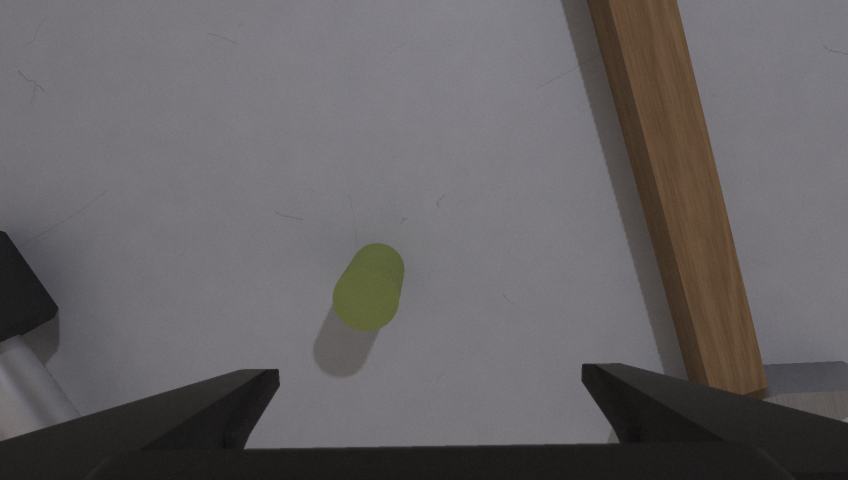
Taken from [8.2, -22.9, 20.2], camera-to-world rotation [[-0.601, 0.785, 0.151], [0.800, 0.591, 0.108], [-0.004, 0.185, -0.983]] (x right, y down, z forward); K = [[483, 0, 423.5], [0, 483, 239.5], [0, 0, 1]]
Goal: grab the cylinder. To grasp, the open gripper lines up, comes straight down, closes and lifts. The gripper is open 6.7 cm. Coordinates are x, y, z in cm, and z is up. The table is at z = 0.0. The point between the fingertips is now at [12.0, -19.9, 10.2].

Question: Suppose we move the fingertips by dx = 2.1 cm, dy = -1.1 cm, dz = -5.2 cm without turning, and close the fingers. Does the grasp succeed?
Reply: No
